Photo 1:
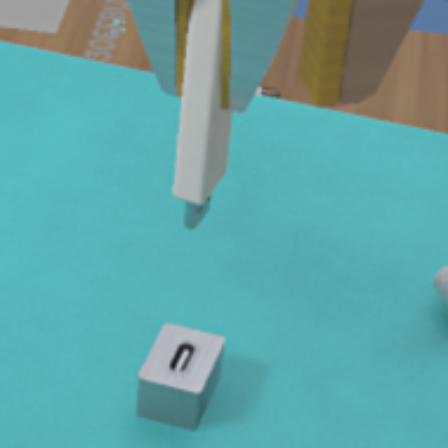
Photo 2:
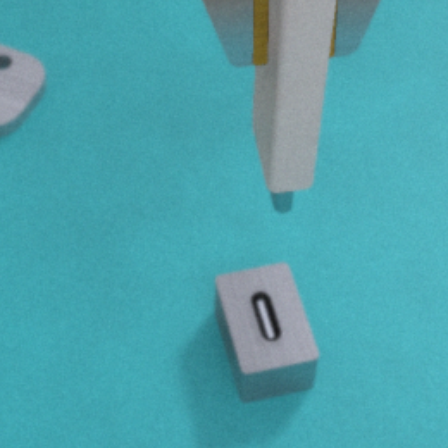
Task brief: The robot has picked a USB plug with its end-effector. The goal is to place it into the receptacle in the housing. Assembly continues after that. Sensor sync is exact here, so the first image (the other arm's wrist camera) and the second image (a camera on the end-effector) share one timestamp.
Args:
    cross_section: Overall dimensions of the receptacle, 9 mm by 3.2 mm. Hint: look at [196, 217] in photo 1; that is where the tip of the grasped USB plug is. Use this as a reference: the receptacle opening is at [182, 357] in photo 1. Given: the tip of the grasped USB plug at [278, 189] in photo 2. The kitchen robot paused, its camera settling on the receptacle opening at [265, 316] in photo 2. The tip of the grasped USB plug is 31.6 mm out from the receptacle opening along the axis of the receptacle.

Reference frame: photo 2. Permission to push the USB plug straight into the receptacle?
Not yet. Turn the USB plug 4.9° counterclockwise, as seen from its rear end. Then push it straight in.

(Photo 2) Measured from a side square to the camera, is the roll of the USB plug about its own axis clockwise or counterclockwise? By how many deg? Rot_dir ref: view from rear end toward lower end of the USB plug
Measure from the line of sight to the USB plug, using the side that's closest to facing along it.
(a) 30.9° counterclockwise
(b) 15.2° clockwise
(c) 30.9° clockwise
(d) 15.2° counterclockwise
d
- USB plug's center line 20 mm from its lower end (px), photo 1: [206, 121]
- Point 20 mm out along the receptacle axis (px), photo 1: [191, 271]
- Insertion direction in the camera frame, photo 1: [0.00, 0.81, 0.59]
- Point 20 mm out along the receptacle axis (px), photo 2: [272, 240]
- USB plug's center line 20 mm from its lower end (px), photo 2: [287, 86]
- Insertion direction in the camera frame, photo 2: [-0.01, 0.64, 0.77]
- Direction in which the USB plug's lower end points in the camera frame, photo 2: [-0.01, 0.64, 0.77]
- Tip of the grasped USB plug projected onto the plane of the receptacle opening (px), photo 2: [266, 316]
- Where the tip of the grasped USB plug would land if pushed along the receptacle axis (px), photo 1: [181, 357]
